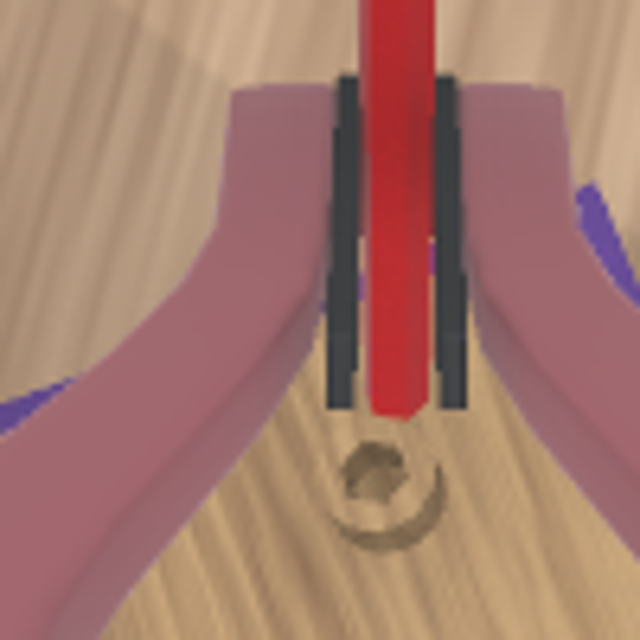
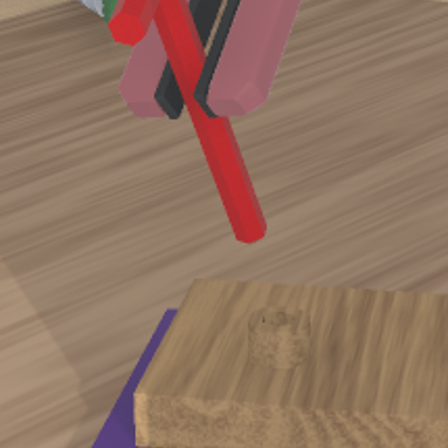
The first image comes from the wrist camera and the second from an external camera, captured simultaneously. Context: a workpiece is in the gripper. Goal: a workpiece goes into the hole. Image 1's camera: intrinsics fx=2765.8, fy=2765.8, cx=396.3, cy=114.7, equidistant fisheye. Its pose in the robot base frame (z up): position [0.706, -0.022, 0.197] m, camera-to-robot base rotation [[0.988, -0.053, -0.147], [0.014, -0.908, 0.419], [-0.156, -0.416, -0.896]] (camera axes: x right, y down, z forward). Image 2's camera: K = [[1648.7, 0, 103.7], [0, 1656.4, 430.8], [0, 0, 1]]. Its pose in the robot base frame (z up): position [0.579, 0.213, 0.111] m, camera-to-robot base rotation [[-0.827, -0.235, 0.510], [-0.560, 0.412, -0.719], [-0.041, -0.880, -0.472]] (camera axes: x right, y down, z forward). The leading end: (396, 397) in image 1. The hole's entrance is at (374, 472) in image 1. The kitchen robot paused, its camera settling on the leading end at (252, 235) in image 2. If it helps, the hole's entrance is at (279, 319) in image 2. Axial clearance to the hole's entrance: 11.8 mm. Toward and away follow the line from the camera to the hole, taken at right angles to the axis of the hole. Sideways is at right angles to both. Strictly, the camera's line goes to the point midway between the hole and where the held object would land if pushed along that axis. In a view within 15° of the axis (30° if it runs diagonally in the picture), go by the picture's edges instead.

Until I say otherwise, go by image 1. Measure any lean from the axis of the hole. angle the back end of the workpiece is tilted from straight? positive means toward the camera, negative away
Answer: -14°
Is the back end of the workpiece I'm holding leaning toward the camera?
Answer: No.
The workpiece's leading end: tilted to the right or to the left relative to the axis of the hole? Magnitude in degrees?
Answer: 16° left
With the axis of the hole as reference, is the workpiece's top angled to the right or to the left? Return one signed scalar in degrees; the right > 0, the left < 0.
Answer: 16
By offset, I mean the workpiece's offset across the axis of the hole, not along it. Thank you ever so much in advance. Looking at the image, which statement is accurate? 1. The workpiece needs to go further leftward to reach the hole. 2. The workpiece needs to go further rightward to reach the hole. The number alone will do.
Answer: 1
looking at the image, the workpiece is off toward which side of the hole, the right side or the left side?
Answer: the right side
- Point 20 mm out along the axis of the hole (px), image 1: (321, 376)
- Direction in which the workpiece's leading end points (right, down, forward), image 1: [0.00, 0.70, 0.71]
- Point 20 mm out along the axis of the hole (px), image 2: (280, 175)
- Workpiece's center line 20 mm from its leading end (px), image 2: (205, 107)
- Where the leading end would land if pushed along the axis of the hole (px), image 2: (252, 317)
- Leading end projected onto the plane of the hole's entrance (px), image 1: (423, 453)
